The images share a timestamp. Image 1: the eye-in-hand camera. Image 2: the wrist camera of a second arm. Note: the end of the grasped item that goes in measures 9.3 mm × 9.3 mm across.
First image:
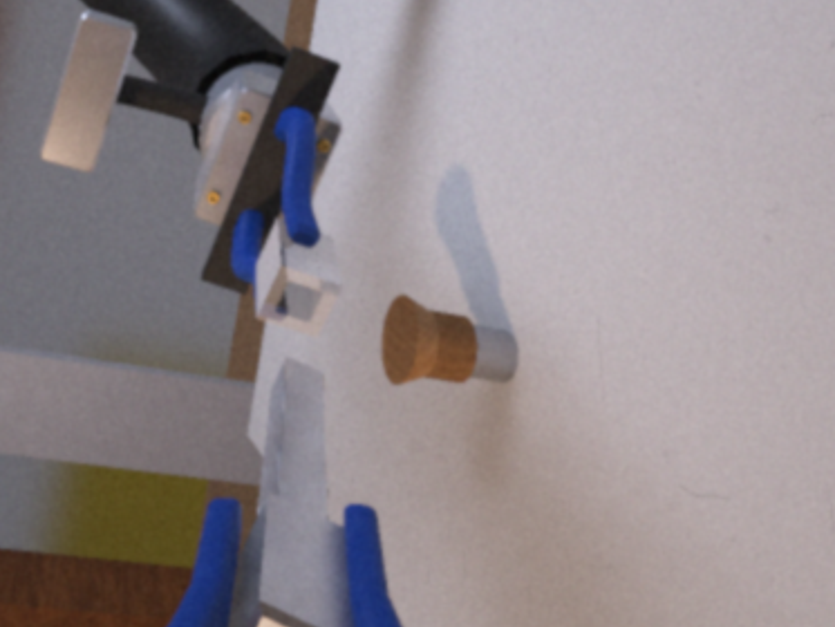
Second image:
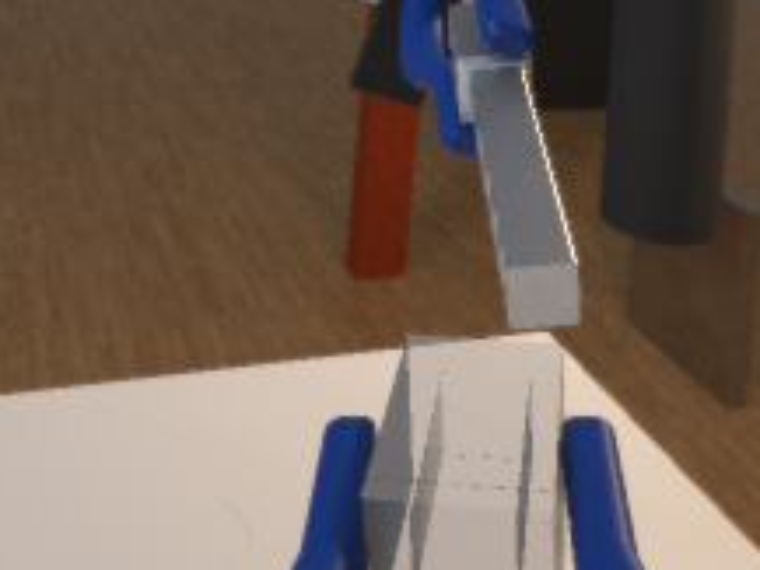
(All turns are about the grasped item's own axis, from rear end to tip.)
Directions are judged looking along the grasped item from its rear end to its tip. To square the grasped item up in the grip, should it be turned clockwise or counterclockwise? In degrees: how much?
24 degrees counterclockwise
